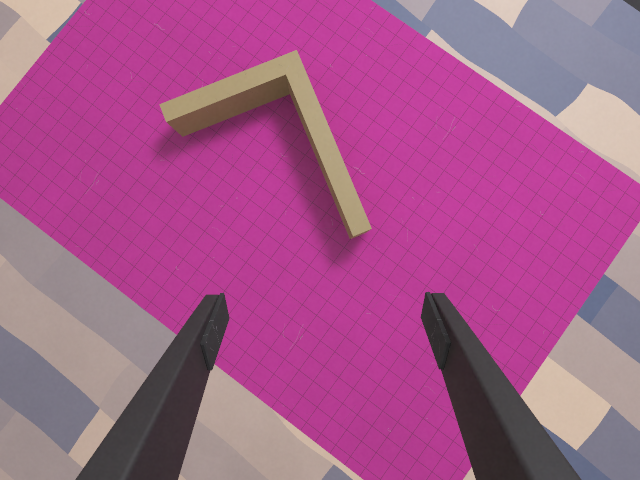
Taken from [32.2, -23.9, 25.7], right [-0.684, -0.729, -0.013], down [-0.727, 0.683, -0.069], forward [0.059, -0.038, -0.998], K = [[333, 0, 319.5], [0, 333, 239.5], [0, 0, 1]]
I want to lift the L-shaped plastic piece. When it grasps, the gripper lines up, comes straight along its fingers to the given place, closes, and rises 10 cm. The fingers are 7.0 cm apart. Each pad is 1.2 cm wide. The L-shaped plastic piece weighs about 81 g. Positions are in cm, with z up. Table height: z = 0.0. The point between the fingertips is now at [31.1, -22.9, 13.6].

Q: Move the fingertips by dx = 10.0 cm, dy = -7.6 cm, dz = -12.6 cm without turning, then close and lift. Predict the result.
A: It's held firmly, and lifts cleanly.
